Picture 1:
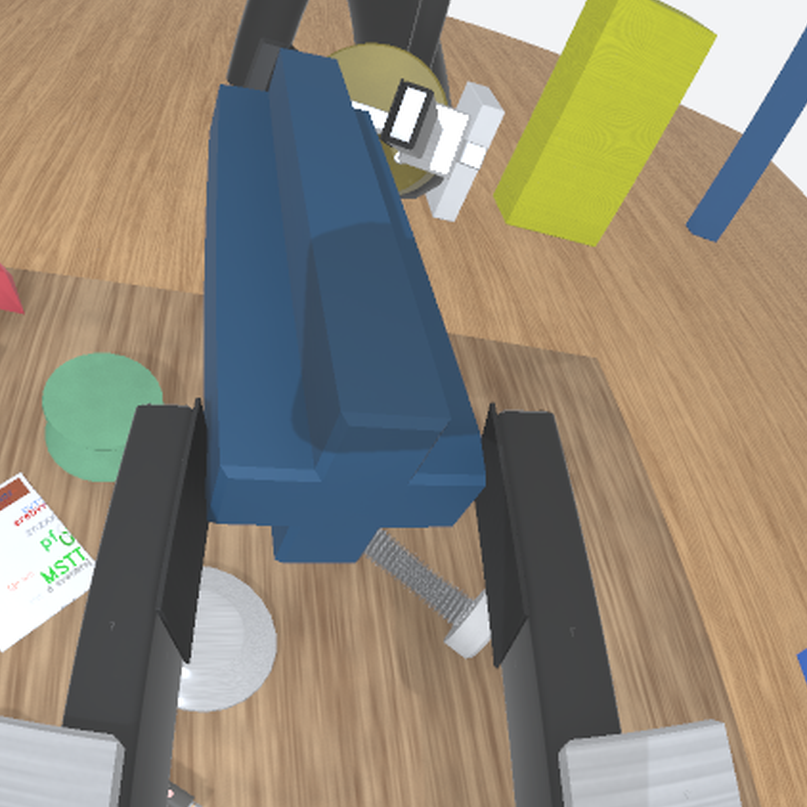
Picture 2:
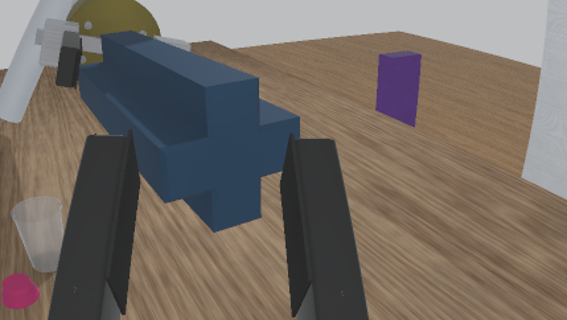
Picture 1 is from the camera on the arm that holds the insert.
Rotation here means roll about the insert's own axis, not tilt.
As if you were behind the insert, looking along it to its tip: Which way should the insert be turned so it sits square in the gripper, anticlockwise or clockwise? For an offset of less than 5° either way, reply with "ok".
anticlockwise

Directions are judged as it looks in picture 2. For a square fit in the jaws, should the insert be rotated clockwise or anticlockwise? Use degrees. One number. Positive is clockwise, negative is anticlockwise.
16

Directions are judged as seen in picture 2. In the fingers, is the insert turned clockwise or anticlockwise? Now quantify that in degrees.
anticlockwise, 16°

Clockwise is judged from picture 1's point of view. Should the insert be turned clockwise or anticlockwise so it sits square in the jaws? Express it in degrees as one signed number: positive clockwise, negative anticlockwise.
-16
